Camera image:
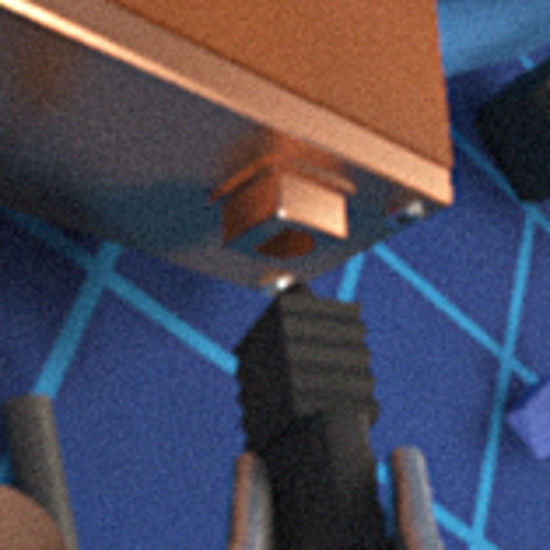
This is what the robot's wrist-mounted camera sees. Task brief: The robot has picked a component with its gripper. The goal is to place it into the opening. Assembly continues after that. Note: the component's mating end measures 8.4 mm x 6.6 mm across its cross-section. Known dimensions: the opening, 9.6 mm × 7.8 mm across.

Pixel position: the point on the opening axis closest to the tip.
[286, 299]
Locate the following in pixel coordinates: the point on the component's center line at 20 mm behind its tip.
[308, 416]
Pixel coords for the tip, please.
[290, 291]
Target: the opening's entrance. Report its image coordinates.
[284, 244]
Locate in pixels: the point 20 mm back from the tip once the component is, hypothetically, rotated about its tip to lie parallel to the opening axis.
[295, 421]
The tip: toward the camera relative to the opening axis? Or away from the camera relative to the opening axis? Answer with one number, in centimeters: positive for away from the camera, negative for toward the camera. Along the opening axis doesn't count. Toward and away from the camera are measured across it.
-0.26
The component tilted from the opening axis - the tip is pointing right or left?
Left
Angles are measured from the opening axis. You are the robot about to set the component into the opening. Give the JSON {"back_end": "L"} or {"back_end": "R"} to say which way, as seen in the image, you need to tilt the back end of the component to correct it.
{"back_end": "L"}
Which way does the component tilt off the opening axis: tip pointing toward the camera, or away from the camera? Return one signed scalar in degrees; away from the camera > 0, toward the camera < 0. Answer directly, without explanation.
4.3
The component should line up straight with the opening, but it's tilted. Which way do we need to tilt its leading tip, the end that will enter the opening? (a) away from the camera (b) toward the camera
b
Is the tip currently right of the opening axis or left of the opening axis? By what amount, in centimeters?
Right, 0.06 cm
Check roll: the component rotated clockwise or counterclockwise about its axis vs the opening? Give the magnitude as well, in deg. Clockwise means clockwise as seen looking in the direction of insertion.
Can't tell exactly from this view: probably between 2.0° clockwise and 27.0° counterclockwise. I'd look again from closer, or from another side.
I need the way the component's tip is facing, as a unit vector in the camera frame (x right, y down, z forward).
[-0.13, -0.90, 0.41]
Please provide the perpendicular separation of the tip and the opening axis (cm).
0.27 cm
